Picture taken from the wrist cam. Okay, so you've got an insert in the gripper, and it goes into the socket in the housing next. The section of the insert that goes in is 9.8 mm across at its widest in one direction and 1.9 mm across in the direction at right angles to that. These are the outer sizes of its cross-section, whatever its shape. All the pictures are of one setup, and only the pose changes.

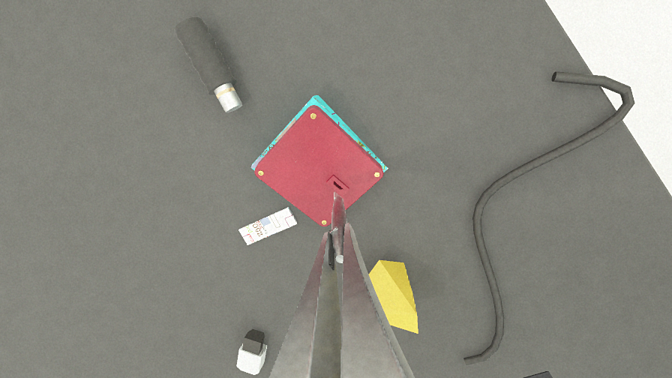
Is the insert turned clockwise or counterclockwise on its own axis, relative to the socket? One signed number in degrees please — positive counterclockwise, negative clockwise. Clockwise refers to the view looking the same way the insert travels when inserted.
0
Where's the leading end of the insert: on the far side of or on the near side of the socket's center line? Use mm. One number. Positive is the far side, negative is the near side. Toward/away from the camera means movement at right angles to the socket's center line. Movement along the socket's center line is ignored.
0.0
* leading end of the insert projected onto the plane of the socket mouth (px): [337, 186]
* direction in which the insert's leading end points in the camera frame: [-0.02, -0.48, 0.87]

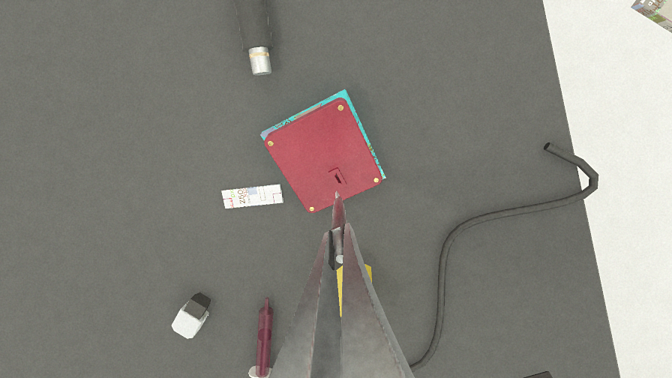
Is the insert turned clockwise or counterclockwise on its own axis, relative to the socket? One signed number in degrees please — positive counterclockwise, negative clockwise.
0
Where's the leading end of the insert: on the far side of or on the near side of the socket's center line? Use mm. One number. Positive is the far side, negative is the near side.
0.0
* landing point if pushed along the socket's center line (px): [337, 179]
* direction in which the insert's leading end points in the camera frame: [-0.01, -0.49, 0.87]
